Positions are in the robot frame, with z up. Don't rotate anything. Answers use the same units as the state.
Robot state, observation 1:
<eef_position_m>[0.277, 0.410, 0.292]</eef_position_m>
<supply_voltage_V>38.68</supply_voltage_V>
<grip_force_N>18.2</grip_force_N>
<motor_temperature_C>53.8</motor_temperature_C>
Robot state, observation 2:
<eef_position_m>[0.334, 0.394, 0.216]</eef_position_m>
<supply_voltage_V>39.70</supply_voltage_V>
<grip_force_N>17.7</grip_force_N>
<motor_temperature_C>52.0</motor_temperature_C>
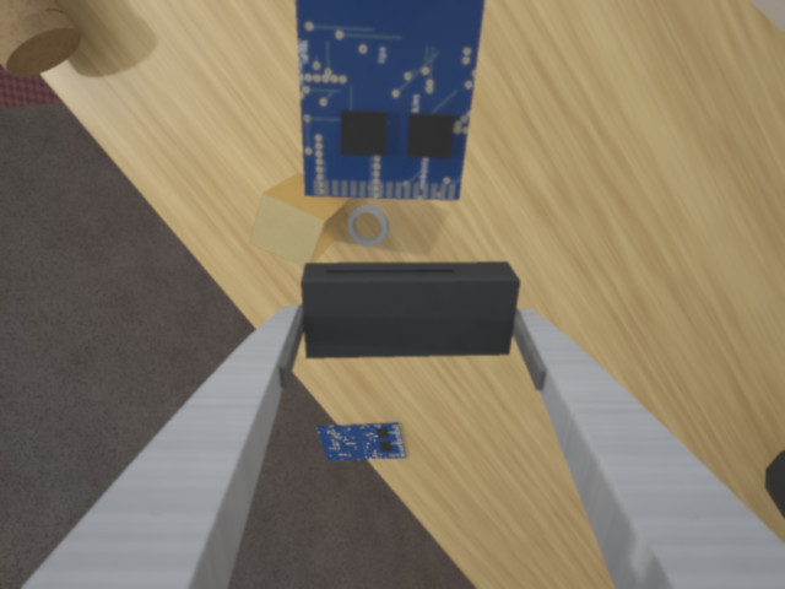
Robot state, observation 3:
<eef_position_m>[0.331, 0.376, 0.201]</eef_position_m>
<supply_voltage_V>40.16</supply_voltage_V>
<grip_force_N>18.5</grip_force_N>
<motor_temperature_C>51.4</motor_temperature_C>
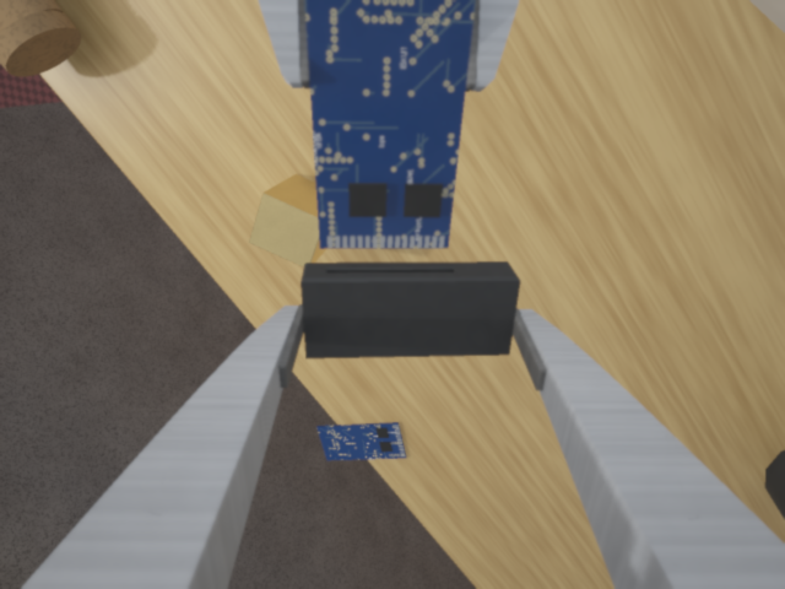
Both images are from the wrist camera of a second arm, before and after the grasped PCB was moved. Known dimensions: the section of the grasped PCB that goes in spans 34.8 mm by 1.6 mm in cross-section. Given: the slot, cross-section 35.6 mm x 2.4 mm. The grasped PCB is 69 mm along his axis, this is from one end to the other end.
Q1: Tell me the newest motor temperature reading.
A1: 51.4 C

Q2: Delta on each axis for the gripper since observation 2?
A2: [-0.003, -0.018, -0.015]

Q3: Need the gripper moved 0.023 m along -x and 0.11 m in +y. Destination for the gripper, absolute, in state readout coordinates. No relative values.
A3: [0.308, 0.486, 0.201]
